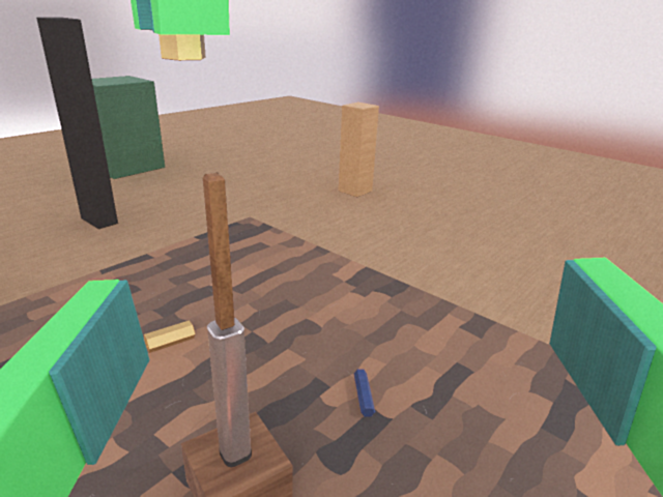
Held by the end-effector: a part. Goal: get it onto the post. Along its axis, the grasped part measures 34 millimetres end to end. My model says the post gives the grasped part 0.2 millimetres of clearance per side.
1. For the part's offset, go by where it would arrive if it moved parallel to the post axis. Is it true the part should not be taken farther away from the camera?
No
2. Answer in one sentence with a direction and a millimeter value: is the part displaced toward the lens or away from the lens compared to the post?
It is displaced 2.6 mm toward the lens.
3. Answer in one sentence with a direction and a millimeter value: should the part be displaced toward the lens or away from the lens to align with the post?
It should be displaced 2.6 mm away from the lens.
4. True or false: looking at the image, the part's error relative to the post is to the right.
False
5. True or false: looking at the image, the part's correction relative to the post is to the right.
True
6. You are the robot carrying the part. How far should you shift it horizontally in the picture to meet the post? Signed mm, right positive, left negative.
+6.1 mm
